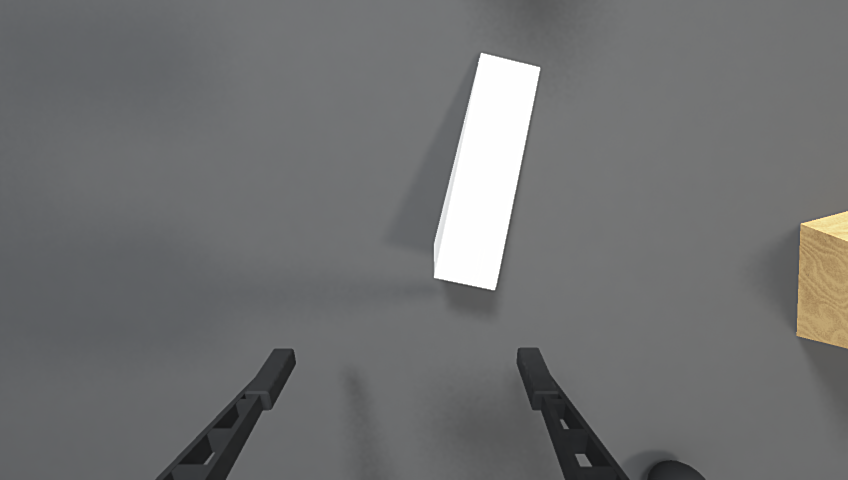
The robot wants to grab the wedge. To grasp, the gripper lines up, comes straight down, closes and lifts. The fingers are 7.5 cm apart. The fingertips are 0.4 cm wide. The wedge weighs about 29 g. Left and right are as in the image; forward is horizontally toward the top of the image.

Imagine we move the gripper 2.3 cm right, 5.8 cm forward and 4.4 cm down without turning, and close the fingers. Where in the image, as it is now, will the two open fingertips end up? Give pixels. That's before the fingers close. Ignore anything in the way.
[374, 165] and [563, 162]

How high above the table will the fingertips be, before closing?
0.4 cm

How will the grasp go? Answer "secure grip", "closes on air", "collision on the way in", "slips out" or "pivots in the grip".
secure grip

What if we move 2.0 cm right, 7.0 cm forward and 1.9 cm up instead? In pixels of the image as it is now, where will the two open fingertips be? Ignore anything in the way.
[313, 154] and [656, 148]

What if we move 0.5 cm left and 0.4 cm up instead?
[277, 363] and [504, 362]

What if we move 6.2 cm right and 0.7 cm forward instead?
[477, 339] and [708, 338]

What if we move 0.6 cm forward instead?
[293, 340] and [518, 339]

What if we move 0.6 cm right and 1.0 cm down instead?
[321, 339] and [527, 338]

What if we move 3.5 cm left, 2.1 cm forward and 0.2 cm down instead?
[185, 297] and [413, 295]

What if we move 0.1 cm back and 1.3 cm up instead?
[280, 387] and [525, 386]

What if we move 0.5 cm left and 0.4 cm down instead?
[286, 347] and [499, 347]
